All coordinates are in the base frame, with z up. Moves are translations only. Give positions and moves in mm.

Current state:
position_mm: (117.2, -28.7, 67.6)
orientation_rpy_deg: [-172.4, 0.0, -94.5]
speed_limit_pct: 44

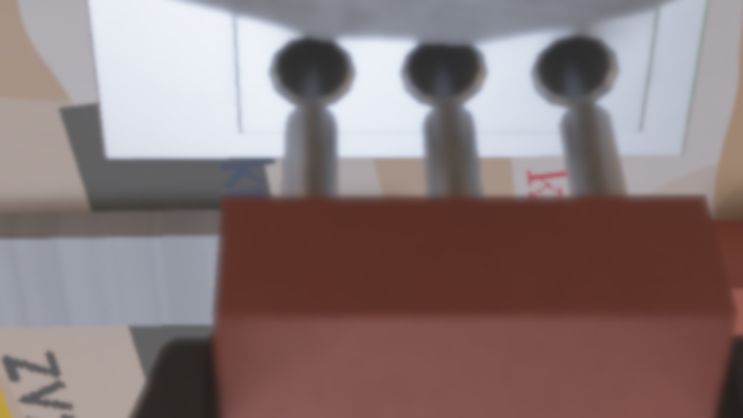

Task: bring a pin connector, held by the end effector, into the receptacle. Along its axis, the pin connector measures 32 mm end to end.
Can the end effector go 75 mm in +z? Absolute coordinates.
(117.2, -28.7, 142.6)

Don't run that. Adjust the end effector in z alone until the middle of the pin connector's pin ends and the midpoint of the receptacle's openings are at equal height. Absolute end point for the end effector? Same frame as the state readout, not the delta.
(117.2, -28.7, 59.3)
